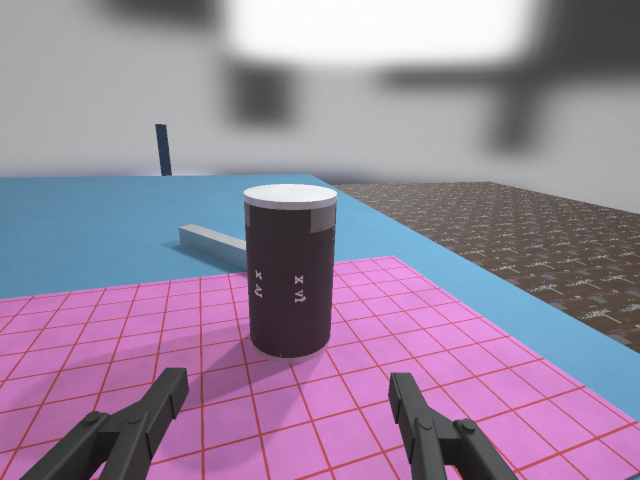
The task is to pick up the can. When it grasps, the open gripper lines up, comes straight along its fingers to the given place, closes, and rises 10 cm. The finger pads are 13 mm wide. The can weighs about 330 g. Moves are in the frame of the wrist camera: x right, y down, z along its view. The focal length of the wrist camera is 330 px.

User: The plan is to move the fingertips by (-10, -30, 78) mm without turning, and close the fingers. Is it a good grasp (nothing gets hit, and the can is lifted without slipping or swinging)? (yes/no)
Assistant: no

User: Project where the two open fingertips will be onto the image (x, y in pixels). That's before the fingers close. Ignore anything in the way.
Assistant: (219, 285) and (350, 288)

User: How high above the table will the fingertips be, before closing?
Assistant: 64 mm

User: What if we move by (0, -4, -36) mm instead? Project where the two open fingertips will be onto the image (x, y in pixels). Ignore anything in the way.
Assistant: (143, 415) and (412, 420)

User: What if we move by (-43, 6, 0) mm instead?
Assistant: (89, 394) and (291, 398)
